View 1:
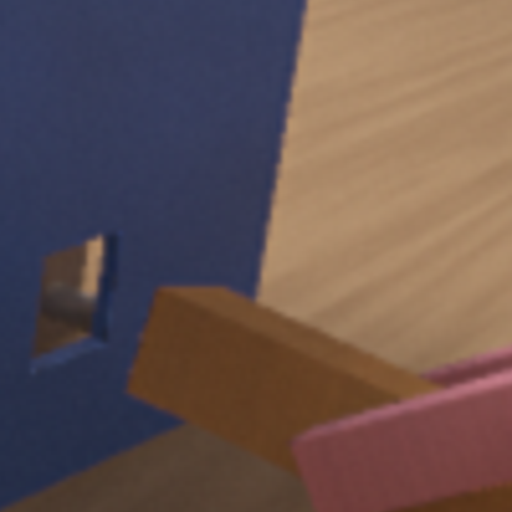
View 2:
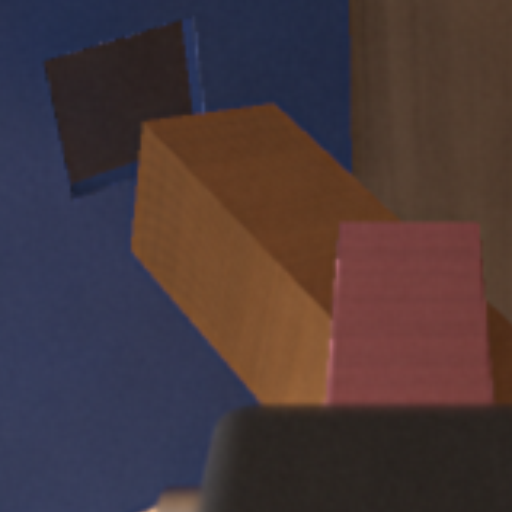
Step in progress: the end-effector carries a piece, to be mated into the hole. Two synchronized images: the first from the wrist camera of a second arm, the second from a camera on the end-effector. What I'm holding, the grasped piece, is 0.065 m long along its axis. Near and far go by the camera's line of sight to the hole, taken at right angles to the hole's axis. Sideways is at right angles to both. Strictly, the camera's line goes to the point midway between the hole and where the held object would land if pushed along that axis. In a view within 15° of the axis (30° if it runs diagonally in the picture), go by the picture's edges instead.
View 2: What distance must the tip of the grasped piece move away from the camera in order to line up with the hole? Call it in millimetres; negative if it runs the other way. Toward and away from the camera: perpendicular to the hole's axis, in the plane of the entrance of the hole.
0.5

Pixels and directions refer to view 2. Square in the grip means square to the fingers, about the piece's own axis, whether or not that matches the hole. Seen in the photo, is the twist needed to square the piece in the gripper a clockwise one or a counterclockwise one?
It's a counterclockwise twist.

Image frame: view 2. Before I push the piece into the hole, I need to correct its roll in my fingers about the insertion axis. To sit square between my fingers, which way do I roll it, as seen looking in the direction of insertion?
Counterclockwise

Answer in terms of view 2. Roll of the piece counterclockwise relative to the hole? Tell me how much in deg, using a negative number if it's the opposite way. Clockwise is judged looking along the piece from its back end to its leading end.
-12

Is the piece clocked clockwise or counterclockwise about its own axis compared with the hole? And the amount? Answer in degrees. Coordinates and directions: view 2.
12° clockwise

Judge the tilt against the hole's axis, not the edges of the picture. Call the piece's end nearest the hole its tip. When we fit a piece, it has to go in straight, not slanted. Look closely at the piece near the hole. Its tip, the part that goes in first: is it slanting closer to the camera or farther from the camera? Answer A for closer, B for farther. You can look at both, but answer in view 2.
A

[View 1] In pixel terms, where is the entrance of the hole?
[76, 301]

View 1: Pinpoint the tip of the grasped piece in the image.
[169, 336]

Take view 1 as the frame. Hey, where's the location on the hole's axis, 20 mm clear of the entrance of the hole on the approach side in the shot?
[226, 362]

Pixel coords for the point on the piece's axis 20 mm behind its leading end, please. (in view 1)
[320, 406]

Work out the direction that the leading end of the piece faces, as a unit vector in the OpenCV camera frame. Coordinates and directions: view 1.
[-0.78, -0.43, 0.46]

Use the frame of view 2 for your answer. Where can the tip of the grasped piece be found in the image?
[198, 173]

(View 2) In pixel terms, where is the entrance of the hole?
[132, 110]

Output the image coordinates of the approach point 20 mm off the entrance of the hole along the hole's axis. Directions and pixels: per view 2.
[247, 226]

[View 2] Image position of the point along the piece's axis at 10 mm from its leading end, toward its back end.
[263, 240]

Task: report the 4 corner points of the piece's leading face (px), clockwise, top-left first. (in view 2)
[145, 123], [262, 107], [244, 216], [134, 238]

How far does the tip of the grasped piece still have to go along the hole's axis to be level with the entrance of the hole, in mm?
12.3 mm

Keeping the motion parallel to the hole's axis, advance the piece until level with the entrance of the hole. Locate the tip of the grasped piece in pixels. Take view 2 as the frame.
[130, 105]

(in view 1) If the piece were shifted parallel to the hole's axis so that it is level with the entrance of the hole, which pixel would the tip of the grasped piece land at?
[79, 299]

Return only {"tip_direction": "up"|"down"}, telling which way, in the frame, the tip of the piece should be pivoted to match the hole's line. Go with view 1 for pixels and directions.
{"tip_direction": "down"}

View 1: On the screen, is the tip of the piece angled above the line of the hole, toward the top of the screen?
Yes

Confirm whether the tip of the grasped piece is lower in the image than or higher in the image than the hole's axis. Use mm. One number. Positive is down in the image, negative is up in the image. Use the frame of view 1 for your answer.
-0.3
